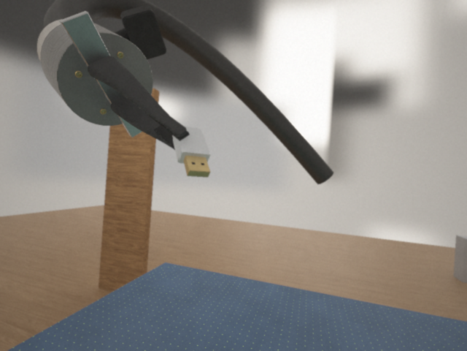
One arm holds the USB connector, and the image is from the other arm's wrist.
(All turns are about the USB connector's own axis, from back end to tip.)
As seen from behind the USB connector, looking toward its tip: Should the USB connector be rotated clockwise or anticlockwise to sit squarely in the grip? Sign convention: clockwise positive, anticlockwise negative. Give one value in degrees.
32
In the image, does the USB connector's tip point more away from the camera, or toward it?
toward
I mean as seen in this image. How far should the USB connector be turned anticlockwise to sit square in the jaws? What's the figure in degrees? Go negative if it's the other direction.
32
